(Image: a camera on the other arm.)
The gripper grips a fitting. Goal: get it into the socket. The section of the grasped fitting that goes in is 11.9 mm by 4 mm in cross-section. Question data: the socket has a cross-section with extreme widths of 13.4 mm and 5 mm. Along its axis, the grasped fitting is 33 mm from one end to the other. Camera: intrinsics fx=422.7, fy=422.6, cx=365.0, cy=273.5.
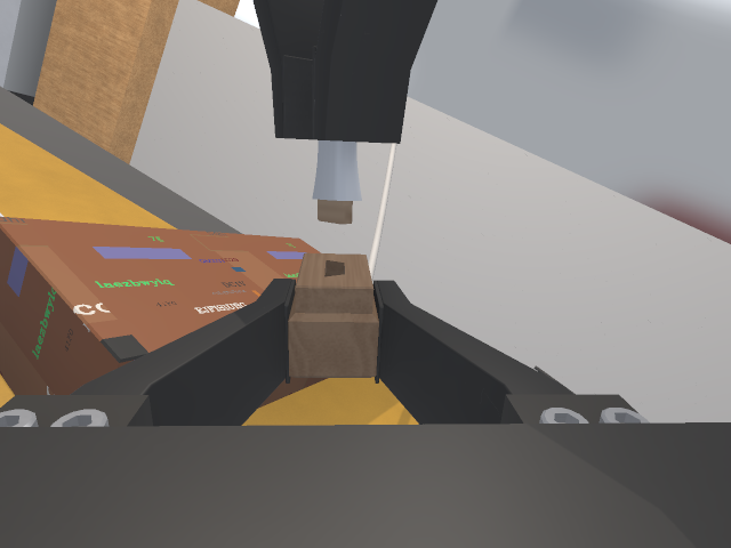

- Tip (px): (336, 222)
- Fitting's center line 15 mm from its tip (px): (336, 160)
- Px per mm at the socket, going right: 3.9
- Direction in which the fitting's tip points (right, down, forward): [-0.02, 0.98, 0.20]
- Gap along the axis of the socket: 11.4 mm
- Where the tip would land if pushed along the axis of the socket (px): (335, 265)
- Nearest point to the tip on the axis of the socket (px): (335, 224)

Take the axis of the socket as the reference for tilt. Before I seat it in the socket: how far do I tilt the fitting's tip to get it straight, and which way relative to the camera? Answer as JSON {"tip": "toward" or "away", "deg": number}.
{"tip": "away", "deg": 8}

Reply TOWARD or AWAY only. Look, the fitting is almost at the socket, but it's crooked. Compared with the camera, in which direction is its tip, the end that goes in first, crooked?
TOWARD

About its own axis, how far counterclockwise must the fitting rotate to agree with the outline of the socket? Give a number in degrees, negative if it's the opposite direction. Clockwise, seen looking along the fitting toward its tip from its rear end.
-32

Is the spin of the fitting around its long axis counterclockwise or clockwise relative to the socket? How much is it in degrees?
Counterclockwise, 32°

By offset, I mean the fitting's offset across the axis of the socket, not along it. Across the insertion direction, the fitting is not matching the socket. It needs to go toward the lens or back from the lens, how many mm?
Toward the lens, 2.3 mm.

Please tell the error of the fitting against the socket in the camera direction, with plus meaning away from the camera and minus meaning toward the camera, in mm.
+2.3 mm
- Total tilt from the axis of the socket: 8°
